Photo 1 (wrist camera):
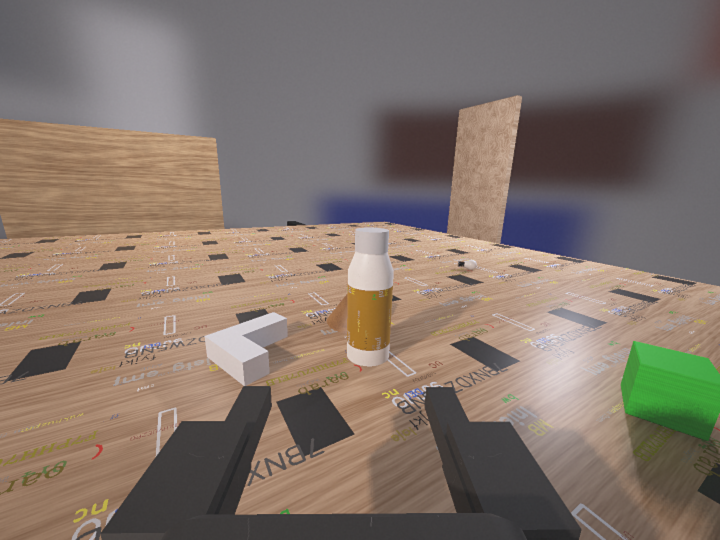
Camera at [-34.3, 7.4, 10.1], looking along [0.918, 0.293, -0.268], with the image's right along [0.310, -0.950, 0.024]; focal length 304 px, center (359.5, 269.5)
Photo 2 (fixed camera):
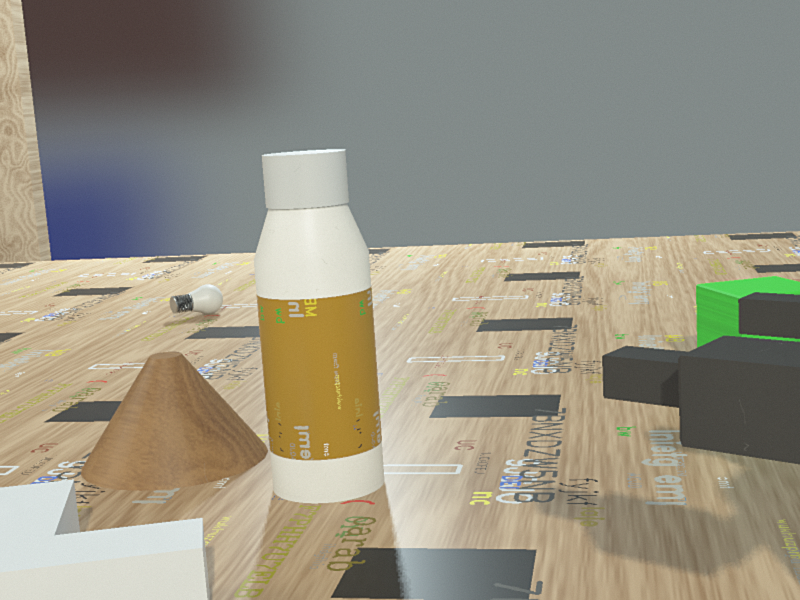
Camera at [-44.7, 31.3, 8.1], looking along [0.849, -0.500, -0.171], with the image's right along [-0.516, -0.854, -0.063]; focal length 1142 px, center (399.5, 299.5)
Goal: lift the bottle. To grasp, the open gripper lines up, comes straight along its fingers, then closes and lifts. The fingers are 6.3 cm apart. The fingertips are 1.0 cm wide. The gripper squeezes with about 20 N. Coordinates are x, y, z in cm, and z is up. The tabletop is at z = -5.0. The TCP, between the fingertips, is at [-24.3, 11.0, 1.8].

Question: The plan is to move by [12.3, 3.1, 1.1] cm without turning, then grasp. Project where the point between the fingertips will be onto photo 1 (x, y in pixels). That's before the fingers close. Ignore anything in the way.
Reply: [365, 279]

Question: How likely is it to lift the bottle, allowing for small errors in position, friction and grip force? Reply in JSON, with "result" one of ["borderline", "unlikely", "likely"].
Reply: {"result": "unlikely"}
